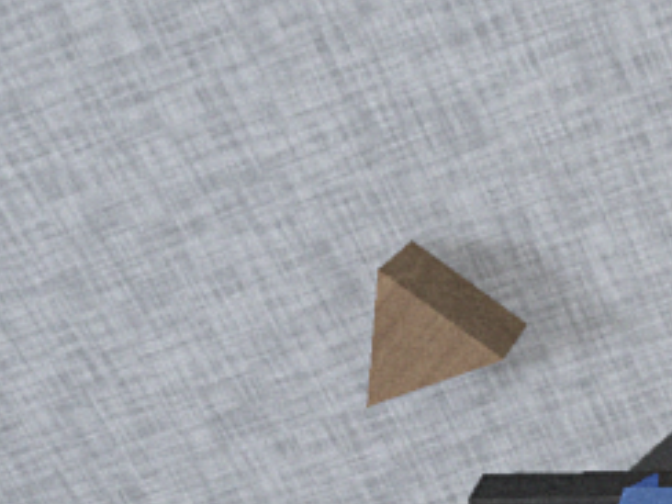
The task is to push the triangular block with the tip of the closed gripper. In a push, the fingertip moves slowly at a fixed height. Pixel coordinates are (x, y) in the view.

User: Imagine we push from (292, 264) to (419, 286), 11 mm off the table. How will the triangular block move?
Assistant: It slides, and turns clockwise by about 45° (seen from above).
